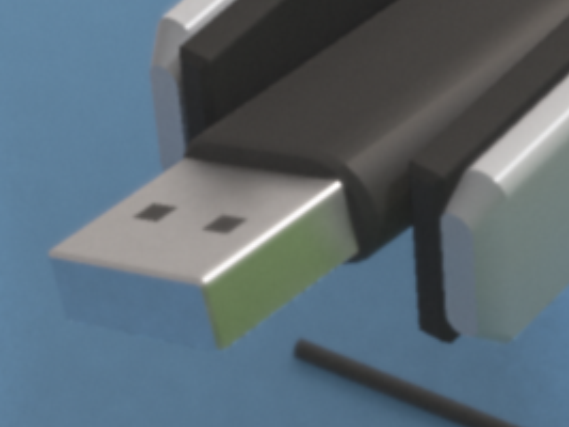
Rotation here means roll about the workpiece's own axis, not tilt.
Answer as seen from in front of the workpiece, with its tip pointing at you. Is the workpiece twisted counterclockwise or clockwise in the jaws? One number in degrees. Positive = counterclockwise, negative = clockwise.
19
